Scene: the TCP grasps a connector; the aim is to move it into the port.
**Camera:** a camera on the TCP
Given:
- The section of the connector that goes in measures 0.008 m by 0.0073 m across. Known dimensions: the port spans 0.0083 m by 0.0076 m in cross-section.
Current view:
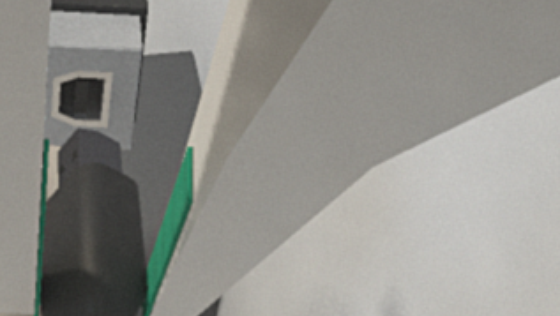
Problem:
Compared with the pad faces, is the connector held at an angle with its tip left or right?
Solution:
left

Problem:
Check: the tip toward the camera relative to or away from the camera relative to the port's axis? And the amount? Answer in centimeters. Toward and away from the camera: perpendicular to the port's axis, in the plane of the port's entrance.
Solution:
toward, 0.16 cm

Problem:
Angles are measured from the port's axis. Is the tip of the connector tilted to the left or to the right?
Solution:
The tip is tilted to the left.

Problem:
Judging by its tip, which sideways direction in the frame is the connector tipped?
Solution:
Left

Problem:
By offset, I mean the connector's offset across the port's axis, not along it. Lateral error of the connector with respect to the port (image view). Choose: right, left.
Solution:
Right

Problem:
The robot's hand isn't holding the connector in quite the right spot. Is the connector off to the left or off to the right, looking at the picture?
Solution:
It's off to the right.

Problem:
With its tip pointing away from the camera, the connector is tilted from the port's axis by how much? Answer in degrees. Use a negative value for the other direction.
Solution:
-9

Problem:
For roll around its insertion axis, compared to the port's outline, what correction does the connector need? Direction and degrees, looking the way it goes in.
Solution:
Counterclockwise 31°

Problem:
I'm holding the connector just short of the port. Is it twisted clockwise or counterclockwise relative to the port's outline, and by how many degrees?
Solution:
Clockwise, 31 degrees.

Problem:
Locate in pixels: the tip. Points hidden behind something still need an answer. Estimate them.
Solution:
(86, 148)

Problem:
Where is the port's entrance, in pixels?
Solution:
(81, 99)

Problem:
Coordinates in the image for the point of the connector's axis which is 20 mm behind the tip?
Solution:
(90, 237)

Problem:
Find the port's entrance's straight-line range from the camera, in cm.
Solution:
18.8 cm

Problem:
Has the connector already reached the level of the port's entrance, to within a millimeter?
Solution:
no

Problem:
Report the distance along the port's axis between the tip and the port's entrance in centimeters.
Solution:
1.91 cm

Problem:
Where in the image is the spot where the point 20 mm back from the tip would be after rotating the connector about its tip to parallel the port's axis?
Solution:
(86, 221)

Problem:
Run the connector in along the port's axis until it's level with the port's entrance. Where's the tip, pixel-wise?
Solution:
(86, 90)

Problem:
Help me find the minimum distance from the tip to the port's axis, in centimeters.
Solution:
0.18 cm
